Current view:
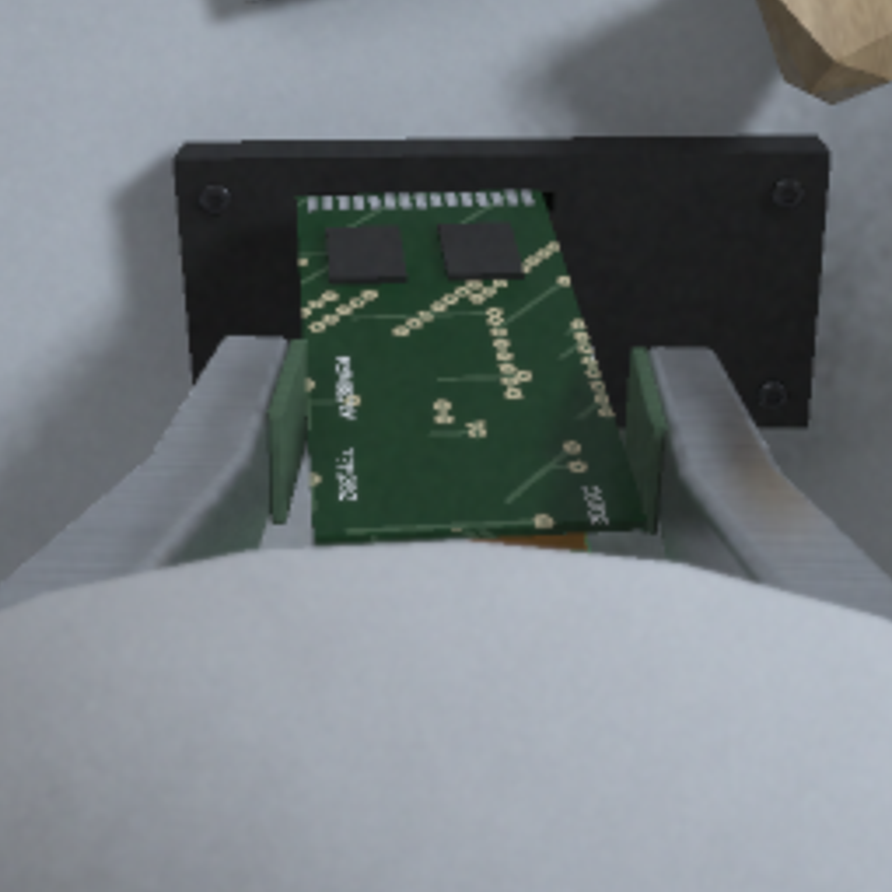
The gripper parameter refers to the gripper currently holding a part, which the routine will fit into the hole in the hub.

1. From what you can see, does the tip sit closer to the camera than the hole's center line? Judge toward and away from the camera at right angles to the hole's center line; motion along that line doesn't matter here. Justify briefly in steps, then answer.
Tip at [419, 197], hole at [431, 202]
Gap along the axis ≈ 5.9 mm
Pushed straight in, it lands at [420, 185]
Its miss has a component of 16.2 px closer to the camera
Scale that way ≈ 7.12 px/mm
Offset = 16.2 / 7.12 = 2.3 mm
=> yes
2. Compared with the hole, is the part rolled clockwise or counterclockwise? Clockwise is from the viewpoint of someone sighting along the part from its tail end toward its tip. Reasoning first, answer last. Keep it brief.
Across its tip, its midline runs from [296, 201] to [539, 194]
Matched to the hole, that would run from [296, 205] to [539, 190]
So it's rolled about 2° clockwise
=> clockwise
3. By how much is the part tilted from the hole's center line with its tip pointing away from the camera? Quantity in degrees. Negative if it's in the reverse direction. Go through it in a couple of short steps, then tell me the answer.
Tip at [419, 197]
50 mm back along its center line: [463, 434]
If it were straight, that would be at [399, 342]
The difference has a component of 89.7 px farther from the camera
At about 8.96 px/mm, that's 89.7 / 8.96 = 10.0 mm
Its tail end leans asin(10.0 / 50) = 12° that way, so its tip points closer to the camera
=> -12
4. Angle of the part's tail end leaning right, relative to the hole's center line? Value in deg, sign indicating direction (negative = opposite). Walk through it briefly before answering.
Tip at [419, 197]
50 mm back along its center line: [463, 434]
If it were straight, that would be at [399, 342]
The difference has a component of 75.8 px right
At about 9.82 px/mm, that's 75.8 / 9.82 = 7.7 mm
Its tail end leans asin(7.7 / 50) = 9° that way, so its tip points left
=> 9
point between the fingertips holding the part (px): [466, 393]
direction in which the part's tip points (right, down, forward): [-0.11, -0.57, 0.81]
